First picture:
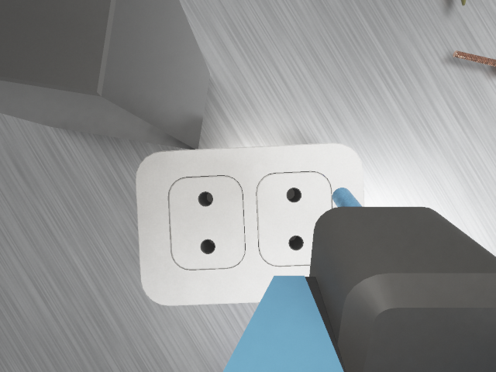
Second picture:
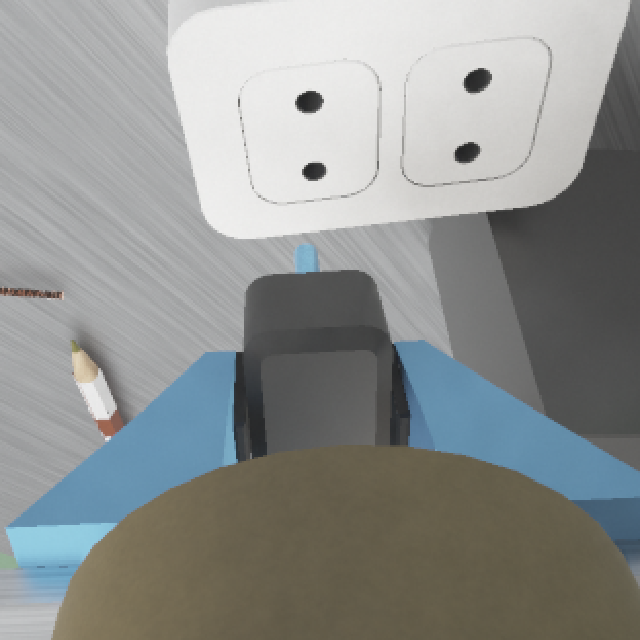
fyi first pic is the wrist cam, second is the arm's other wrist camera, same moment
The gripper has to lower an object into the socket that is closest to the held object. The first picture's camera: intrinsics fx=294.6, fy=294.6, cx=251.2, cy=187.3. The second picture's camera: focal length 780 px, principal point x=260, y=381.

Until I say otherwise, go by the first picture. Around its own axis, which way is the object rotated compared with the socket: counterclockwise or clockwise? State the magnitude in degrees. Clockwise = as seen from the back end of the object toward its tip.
clockwise, 3.1°
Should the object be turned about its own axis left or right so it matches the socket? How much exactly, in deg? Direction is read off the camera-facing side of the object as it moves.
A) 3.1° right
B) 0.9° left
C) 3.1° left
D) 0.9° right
C
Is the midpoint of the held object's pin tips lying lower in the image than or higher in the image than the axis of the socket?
higher
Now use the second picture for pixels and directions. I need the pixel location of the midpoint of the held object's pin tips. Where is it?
x=307, y=297
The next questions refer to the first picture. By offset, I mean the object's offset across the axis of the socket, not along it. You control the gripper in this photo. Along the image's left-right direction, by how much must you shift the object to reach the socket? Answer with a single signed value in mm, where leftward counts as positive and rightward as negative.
+4.7 mm
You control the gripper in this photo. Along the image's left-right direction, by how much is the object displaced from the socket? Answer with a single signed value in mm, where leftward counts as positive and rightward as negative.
-4.7 mm
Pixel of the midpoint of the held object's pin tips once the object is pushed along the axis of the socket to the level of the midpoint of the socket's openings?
x=306, y=212
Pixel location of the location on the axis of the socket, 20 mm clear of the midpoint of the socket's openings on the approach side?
x=302, y=226
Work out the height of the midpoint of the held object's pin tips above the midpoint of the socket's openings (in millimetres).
42.8 mm
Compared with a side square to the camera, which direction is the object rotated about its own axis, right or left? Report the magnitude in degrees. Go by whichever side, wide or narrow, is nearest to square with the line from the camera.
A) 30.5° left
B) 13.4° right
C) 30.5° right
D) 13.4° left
C
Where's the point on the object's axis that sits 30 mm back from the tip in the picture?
x=389, y=327
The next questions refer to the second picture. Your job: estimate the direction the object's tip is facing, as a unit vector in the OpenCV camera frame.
[0.00, -0.58, 0.81]
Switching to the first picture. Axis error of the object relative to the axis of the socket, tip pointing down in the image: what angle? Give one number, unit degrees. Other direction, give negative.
-21.1
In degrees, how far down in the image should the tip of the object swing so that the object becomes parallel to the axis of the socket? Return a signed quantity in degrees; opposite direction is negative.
21.1
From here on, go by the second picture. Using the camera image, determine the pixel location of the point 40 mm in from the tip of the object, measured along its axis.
x=320, y=428
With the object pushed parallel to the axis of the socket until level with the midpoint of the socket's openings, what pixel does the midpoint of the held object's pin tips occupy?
x=291, y=149
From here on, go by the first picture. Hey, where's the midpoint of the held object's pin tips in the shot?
x=336, y=230
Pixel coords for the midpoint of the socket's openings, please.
x=295, y=219
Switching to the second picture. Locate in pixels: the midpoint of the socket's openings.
x=312, y=138
